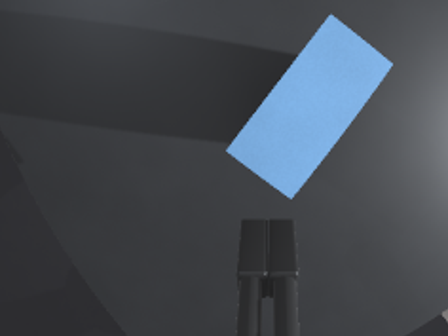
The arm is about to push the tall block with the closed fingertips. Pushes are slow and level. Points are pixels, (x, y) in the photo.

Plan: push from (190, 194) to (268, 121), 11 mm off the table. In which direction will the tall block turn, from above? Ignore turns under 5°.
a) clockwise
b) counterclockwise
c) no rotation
c
